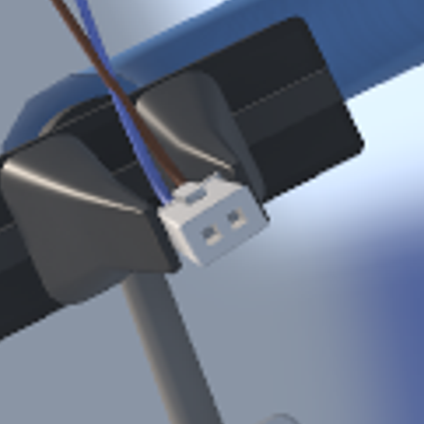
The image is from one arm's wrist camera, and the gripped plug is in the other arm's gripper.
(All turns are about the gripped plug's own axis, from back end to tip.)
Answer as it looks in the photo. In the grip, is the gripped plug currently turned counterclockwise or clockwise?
counterclockwise
